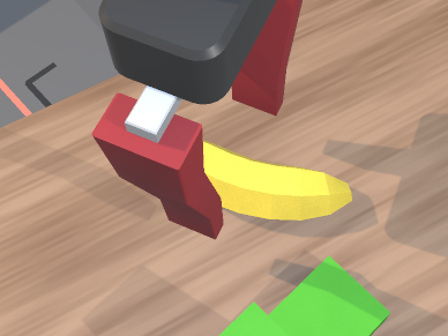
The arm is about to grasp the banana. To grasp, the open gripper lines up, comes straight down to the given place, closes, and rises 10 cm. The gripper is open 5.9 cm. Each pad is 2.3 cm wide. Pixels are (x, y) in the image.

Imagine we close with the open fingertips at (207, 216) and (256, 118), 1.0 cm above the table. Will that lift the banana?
Yes.
